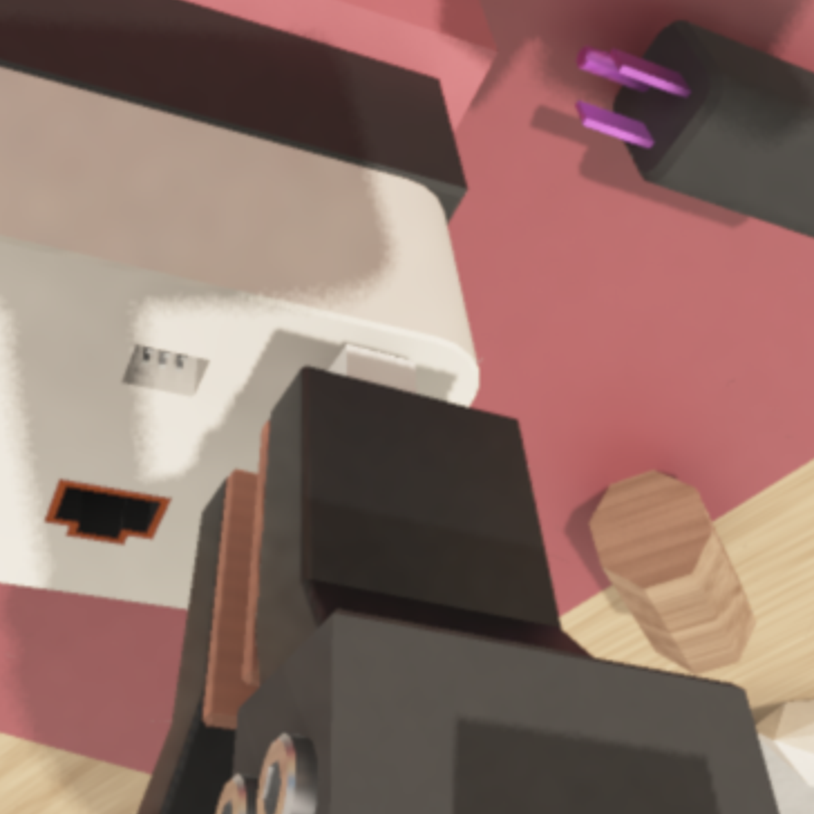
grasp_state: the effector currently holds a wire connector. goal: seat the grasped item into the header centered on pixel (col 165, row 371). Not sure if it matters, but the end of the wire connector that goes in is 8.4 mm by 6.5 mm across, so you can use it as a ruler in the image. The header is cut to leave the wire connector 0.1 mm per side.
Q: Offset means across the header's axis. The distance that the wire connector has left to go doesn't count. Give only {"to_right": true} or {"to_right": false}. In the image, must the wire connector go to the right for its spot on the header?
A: {"to_right": false}
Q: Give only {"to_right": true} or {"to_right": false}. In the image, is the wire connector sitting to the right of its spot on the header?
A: {"to_right": true}
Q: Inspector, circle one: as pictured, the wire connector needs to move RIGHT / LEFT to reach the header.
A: Left
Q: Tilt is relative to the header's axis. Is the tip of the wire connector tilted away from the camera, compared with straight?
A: No
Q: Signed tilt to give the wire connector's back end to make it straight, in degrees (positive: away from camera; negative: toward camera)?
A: -7°
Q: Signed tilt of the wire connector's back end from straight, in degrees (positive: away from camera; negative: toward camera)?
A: +7°
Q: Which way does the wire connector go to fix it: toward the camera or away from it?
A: Away from the camera, 1.6 mm.
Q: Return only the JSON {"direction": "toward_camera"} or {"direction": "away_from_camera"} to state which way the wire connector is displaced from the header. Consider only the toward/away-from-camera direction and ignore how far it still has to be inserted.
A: {"direction": "toward_camera"}
